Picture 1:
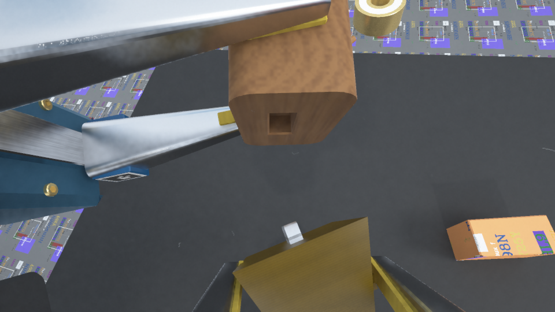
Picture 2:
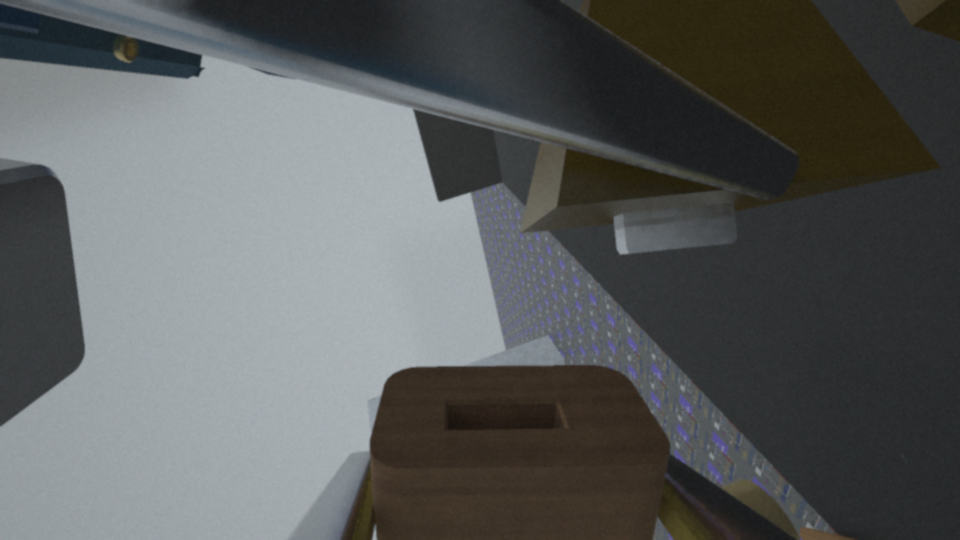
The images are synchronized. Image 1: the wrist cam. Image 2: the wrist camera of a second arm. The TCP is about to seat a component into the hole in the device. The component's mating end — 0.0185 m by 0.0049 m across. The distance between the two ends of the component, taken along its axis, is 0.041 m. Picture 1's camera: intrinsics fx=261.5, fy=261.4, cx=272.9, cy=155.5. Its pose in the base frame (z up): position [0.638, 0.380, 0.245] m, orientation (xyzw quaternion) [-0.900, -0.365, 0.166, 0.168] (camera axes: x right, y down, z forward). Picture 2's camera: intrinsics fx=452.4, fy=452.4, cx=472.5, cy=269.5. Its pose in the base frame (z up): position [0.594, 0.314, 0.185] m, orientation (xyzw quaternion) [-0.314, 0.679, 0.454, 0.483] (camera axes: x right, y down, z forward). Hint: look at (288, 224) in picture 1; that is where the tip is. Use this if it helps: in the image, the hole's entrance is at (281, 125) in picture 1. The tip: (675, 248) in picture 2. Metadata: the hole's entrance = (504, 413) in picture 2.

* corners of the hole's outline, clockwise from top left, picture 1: (269, 114), (297, 113), (291, 133), (269, 134)
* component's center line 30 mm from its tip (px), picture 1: (319, 304)
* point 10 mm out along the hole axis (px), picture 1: (283, 157)
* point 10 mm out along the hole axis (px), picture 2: (506, 367)
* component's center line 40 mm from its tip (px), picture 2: (652, 15)
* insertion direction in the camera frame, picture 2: [-0.01, 0.94, 0.33]
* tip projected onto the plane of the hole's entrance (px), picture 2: (649, 403)
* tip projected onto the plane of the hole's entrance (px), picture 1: (284, 145)
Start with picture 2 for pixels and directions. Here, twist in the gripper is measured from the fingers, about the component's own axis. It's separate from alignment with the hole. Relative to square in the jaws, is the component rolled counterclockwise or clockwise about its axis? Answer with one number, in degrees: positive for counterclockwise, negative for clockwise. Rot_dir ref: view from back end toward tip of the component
1
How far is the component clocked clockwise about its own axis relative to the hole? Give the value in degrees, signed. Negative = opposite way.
1
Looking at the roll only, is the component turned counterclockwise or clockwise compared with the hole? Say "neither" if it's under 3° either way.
neither
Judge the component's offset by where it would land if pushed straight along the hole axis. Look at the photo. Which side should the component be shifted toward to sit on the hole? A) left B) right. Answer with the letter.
A
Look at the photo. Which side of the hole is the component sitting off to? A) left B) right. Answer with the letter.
B
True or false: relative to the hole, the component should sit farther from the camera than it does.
False
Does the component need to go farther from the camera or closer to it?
Closer to the camera, by 11.3 mm.
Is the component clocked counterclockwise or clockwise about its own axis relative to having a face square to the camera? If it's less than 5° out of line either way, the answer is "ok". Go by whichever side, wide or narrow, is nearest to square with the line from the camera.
counterclockwise
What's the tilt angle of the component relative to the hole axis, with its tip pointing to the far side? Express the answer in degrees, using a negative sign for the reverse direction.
-17
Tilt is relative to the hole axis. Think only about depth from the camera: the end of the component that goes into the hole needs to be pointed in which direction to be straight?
Away from the camera
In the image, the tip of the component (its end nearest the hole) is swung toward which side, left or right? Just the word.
right
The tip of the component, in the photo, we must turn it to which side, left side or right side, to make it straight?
left
